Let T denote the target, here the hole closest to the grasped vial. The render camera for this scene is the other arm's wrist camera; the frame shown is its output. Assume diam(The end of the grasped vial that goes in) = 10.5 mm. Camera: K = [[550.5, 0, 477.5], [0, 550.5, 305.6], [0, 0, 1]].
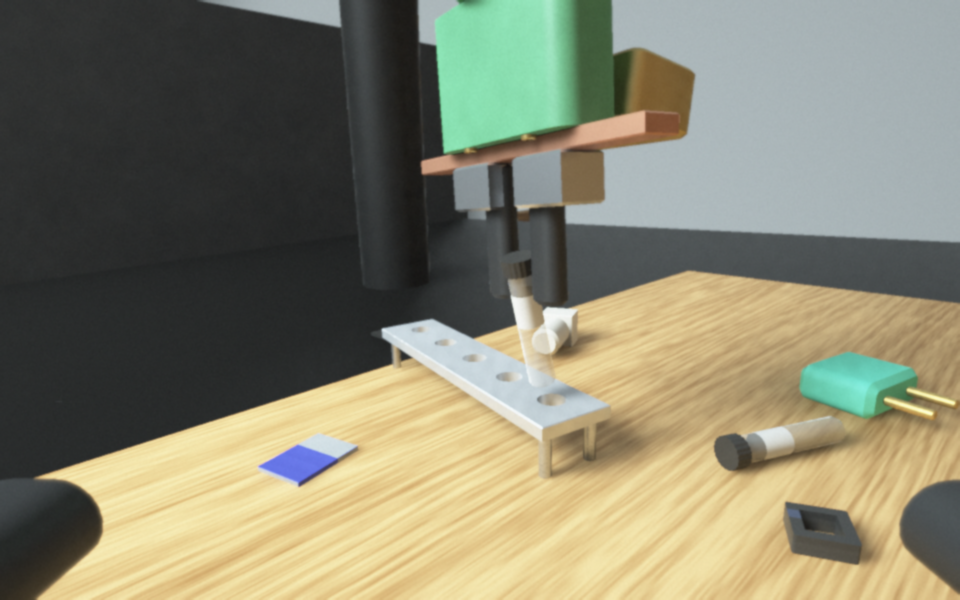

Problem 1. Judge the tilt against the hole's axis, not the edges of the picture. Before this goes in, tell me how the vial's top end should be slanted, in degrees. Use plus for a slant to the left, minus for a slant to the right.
-9.4°

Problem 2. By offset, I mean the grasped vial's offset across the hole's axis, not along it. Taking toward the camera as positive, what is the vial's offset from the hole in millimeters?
-2.5 mm

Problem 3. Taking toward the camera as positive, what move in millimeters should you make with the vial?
2.5 mm

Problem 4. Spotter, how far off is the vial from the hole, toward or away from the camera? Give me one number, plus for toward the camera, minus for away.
-2.5 mm

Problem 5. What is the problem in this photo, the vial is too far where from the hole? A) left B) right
A

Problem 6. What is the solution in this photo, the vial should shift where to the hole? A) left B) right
B

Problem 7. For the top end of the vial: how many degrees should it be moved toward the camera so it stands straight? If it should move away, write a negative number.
-10.0°

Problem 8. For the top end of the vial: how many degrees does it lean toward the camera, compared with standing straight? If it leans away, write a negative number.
+10.0°

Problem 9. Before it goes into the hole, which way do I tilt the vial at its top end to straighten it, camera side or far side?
Far side
